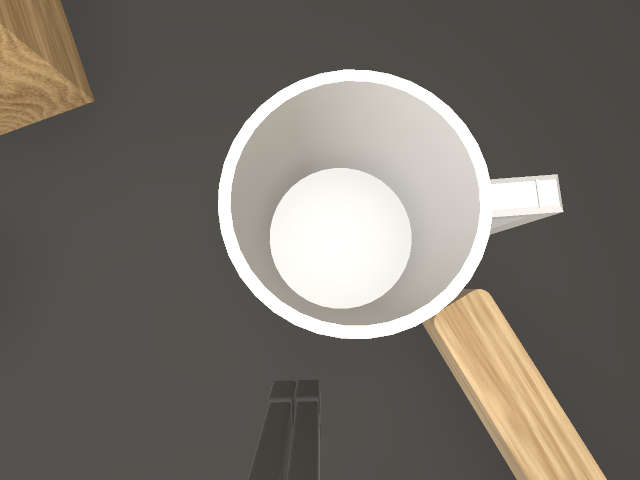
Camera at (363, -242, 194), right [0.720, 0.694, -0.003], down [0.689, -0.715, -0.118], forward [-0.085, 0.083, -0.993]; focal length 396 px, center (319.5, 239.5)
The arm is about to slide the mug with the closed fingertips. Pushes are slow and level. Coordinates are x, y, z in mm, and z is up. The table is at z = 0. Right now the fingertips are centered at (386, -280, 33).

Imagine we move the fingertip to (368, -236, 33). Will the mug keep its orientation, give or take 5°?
Yes
